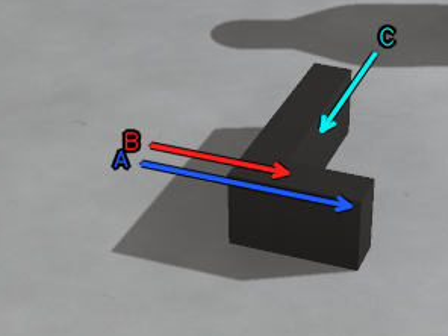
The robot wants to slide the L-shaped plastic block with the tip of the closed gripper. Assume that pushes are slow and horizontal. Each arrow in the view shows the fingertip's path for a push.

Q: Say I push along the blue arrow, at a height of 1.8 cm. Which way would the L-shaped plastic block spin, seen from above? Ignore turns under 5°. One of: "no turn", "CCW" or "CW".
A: CCW
